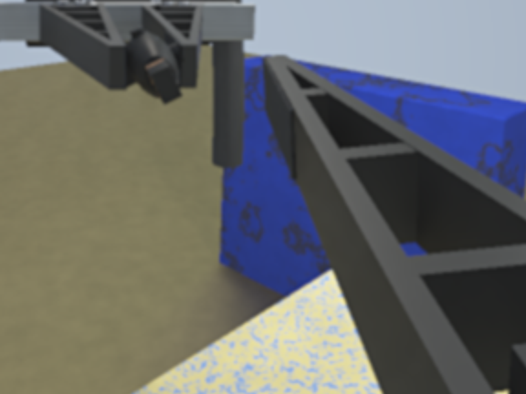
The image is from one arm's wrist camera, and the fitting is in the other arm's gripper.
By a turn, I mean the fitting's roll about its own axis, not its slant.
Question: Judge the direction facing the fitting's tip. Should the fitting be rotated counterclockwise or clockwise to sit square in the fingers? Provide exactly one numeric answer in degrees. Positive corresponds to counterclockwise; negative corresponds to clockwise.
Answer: -25.2
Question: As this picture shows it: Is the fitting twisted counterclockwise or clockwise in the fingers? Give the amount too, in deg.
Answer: 25.2 degrees counterclockwise
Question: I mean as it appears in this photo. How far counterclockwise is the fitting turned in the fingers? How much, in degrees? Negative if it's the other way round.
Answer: 25.2
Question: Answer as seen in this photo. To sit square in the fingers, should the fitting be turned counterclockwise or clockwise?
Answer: Clockwise
